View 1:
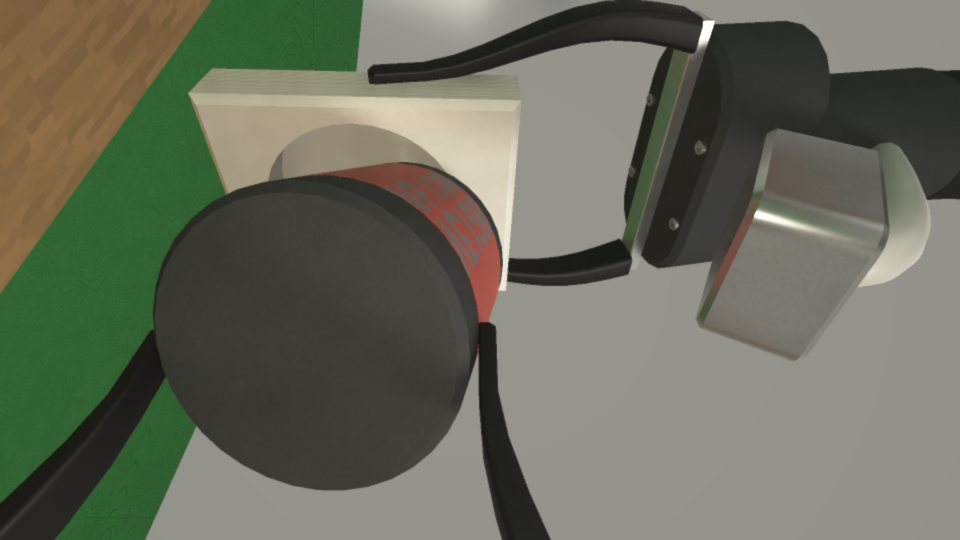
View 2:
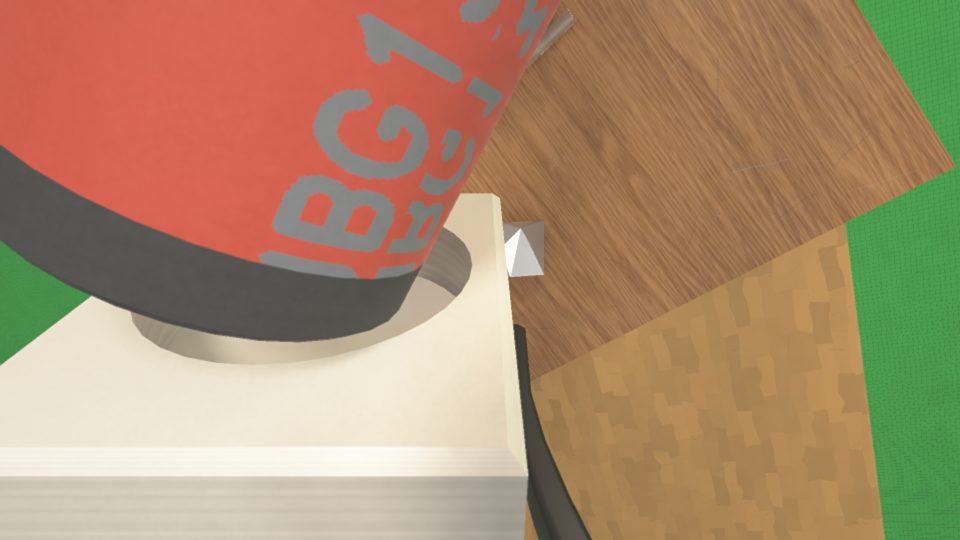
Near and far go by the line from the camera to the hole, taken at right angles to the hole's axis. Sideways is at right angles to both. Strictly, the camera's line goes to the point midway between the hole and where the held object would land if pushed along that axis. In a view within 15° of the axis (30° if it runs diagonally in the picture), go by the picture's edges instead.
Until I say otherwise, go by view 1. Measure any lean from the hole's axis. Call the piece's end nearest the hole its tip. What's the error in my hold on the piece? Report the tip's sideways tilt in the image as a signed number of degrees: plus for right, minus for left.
15°

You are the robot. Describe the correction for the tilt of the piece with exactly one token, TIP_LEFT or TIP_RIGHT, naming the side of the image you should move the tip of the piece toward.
TIP_LEFT

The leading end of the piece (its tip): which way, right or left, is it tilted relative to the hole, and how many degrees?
Right, 15°

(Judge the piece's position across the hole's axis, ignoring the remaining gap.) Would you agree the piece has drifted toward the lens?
No

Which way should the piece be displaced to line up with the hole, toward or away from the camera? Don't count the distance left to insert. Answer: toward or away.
toward

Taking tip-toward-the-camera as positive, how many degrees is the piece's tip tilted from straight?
-26 degrees

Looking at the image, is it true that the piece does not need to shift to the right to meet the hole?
Yes

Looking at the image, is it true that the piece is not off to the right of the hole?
No
